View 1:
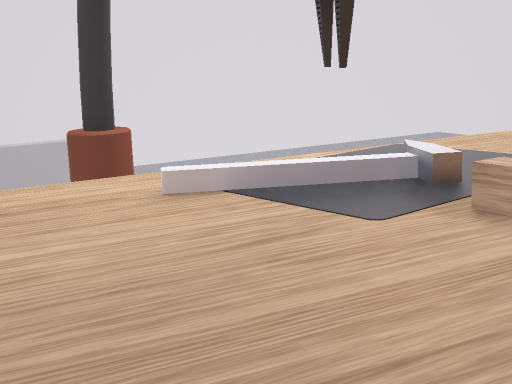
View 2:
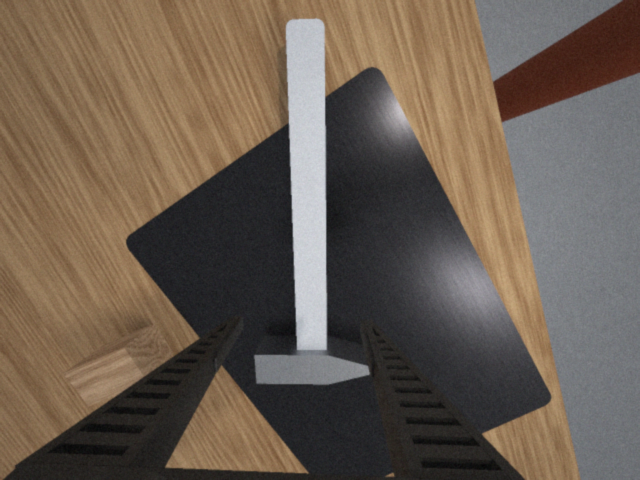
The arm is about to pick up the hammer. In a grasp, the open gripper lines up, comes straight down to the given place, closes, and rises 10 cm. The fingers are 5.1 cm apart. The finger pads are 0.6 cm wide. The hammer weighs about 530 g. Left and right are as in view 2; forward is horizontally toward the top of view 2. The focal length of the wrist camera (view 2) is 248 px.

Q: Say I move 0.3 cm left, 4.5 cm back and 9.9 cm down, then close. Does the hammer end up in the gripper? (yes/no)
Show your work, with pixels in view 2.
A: Open fingertips: (280, 308) and (339, 309)
Their height above the table: 0.4 cm
Way in: clear.
The fingers overlap it by 1.6 cm from their tips.
Width at the pads: 2.3 cm
Once gripped, the pads press on it head-on.
Weight: about 530 g
Center of mass: (308, 341), 2.5 cm horizontally from the middle of where it's gripped
The pads can hold that.
Answer: yes

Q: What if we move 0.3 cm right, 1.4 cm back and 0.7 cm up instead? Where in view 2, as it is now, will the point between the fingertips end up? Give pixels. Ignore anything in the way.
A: (306, 363)

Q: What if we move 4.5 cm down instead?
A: (308, 283)

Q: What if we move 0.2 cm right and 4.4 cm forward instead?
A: (303, 223)
